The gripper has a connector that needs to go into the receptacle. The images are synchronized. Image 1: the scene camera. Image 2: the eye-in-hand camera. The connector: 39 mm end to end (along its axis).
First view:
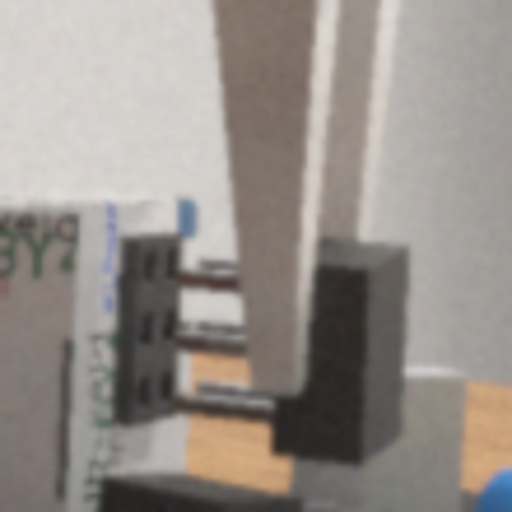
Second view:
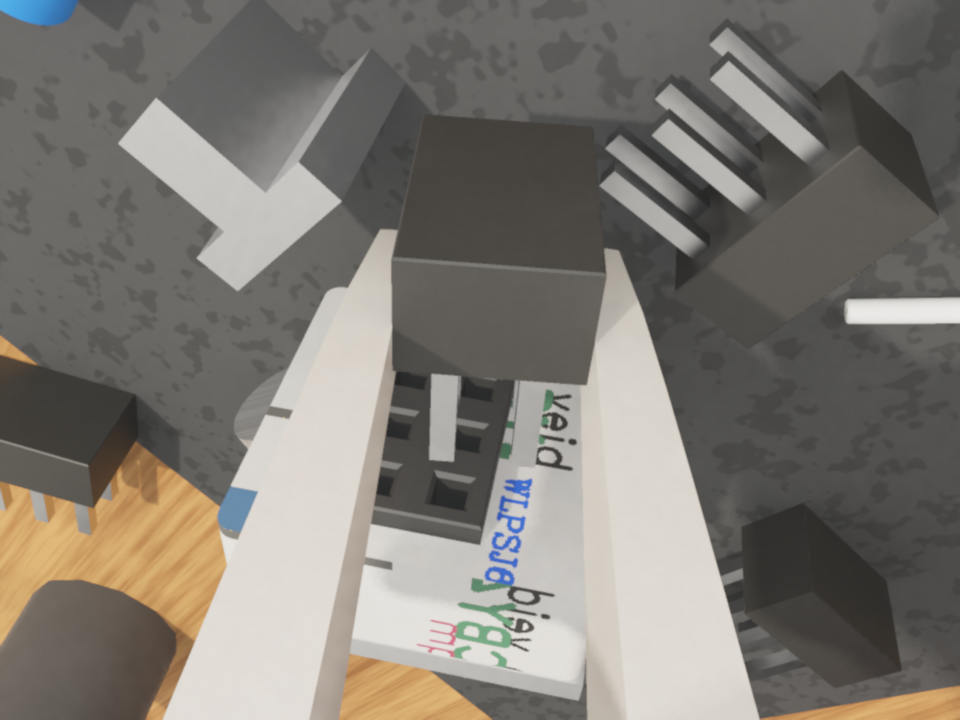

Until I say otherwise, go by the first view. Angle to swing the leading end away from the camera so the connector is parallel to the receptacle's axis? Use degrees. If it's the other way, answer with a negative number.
1
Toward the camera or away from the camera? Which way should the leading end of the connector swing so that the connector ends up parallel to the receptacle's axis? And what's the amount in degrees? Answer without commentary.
Away, 1°
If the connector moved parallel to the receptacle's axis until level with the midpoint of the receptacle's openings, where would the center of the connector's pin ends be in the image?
[141, 330]
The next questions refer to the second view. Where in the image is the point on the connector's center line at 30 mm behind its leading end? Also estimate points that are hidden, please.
[499, 241]
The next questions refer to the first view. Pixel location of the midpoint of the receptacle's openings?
[159, 329]
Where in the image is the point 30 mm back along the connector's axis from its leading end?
[340, 350]
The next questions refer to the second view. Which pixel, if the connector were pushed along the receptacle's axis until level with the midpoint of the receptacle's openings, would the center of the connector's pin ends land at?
[482, 439]
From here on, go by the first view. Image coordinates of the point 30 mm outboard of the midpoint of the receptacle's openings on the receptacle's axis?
[307, 340]
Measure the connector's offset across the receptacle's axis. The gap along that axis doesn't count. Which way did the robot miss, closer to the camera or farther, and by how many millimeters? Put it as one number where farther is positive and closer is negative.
-8.9 mm
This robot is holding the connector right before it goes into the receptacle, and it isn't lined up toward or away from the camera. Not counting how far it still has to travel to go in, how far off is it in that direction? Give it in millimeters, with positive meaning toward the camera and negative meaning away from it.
+8.9 mm
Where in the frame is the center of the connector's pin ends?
[188, 334]
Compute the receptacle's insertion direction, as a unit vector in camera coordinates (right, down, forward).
[-0.91, -0.08, 0.41]
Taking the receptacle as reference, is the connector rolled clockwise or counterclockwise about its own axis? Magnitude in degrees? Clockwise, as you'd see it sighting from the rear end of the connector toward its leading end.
Counterclockwise, 7°
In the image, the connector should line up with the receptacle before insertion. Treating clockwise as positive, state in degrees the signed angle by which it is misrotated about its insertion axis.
-7°
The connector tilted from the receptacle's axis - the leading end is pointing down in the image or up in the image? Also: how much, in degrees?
Up, 2°
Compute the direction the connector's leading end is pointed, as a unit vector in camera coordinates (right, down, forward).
[-0.91, -0.11, 0.39]
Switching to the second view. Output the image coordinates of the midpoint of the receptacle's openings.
[430, 428]
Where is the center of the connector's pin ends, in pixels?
[486, 399]
